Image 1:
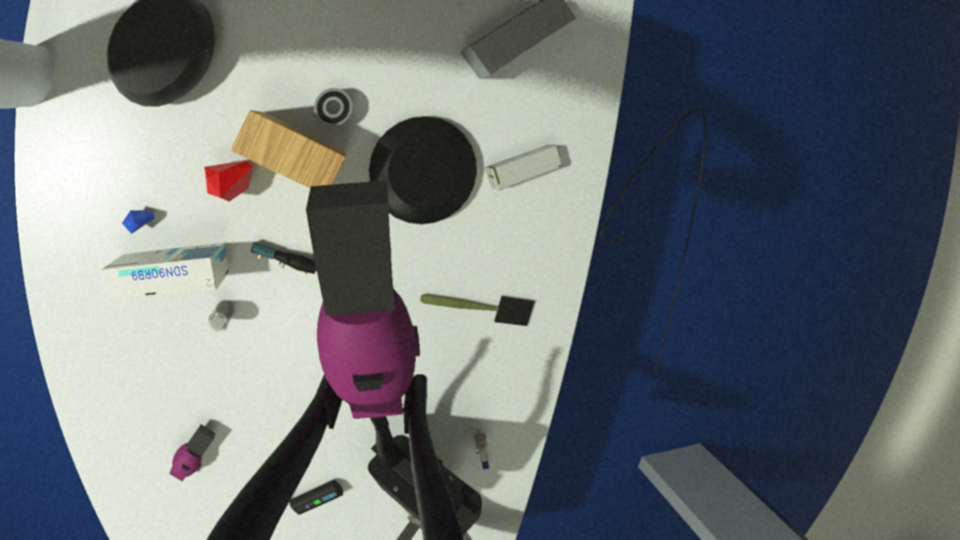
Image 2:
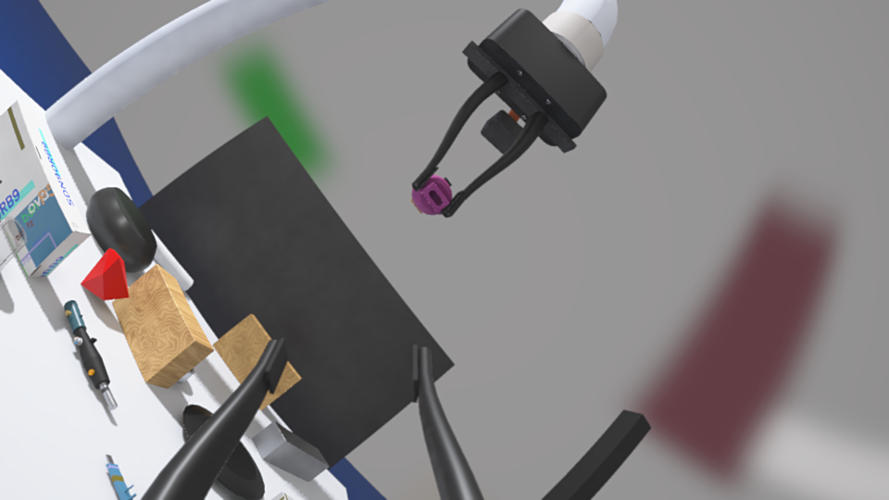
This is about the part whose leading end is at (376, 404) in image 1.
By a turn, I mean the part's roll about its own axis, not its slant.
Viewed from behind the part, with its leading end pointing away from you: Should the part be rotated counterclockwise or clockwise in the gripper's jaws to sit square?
clockwise
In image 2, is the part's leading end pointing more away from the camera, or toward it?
toward
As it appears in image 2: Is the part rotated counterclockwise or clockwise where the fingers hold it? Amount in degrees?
clockwise, 10 degrees
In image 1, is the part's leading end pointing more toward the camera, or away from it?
away
